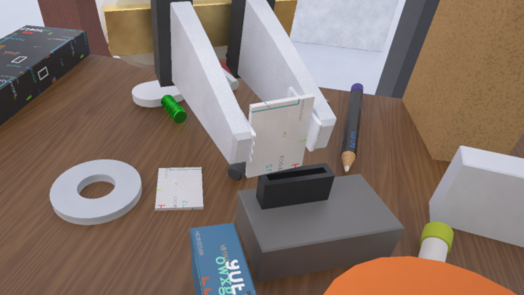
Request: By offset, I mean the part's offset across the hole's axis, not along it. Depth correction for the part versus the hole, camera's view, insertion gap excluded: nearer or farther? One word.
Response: farther
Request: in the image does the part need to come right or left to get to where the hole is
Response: right
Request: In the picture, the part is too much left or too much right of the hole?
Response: Too much left
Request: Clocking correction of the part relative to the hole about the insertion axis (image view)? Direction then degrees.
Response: CW 5.1 deg
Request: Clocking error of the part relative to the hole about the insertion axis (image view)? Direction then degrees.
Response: CCW 5.1 deg
